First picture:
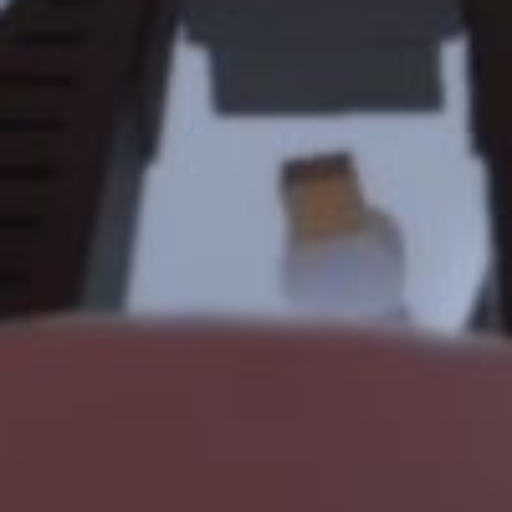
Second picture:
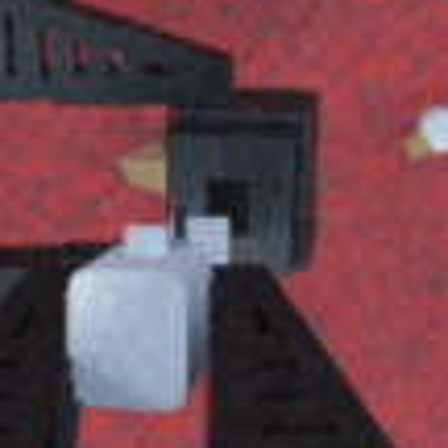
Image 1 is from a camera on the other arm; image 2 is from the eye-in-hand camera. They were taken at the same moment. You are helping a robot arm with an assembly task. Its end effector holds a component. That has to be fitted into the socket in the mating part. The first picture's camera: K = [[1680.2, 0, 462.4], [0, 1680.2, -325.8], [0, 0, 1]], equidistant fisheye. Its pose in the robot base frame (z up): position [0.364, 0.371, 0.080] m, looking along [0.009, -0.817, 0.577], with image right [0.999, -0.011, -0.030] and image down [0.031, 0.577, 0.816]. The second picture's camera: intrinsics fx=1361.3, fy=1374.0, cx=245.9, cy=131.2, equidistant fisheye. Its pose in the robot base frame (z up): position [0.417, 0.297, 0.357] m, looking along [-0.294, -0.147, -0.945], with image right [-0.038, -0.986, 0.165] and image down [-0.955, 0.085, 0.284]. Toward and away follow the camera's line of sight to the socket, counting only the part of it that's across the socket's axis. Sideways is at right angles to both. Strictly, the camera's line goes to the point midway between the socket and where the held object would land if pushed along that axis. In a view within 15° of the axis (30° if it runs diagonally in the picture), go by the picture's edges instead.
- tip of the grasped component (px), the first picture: [314, 167]
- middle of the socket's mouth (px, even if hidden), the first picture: [332, 67]
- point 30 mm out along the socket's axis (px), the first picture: [351, 331]
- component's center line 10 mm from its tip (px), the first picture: [339, 253]
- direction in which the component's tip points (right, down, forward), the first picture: [-0.19, -0.93, -0.31]
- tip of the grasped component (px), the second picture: [214, 250]
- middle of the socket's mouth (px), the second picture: [227, 208]
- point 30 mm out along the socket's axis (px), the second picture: [186, 288]
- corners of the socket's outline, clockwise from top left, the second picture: [208, 179], [247, 181], [247, 236], [208, 234]
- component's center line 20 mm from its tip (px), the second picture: [185, 280]
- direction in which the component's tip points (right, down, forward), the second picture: [0.13, -0.08, 0.99]
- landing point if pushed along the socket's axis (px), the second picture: [227, 224]
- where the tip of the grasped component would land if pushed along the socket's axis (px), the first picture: [306, 68]
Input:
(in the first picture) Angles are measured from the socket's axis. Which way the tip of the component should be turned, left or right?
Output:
It should be turned to the right.
